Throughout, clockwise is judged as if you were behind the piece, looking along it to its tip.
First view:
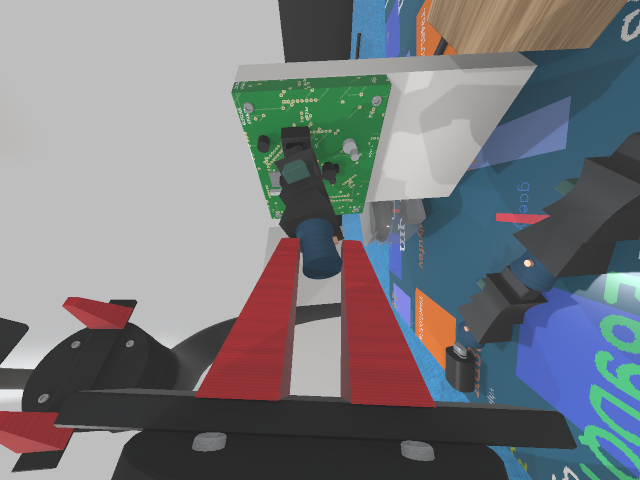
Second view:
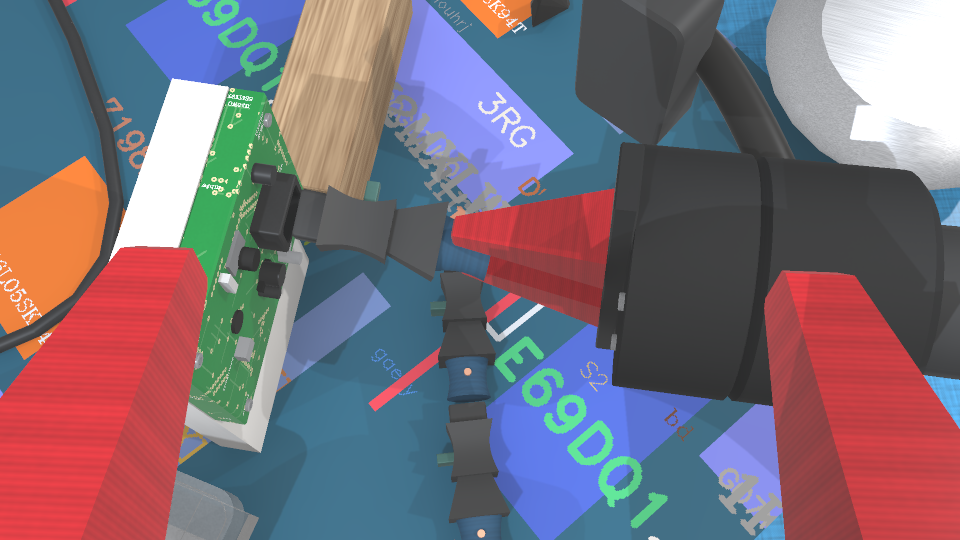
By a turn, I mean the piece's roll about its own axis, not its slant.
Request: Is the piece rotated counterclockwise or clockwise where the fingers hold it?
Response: Counterclockwise
